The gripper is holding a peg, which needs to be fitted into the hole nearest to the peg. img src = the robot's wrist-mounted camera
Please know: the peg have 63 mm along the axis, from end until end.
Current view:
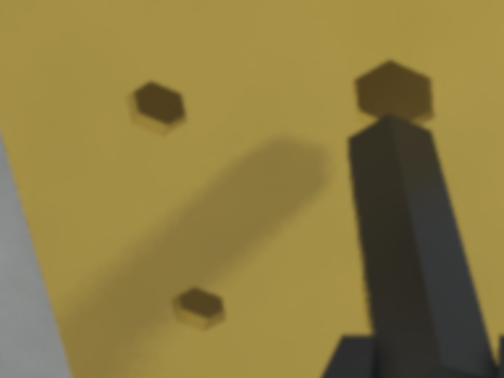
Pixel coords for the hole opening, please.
[393, 99]
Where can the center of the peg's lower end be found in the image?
[390, 155]
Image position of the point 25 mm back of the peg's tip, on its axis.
[407, 238]
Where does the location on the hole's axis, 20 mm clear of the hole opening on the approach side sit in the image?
[384, 153]
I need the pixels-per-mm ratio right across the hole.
5.0
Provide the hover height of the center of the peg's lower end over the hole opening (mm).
24
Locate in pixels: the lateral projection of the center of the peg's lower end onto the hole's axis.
[383, 164]
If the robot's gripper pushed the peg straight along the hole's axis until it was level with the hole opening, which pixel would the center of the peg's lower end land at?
[399, 91]
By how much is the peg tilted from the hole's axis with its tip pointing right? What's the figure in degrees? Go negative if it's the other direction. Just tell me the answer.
-10.5
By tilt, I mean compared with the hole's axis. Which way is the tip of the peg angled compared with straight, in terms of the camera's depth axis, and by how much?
Away from the camera, 1.9°
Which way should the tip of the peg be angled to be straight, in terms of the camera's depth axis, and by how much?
Toward the camera, 1.9°
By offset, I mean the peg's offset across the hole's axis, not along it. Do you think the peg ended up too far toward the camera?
Yes
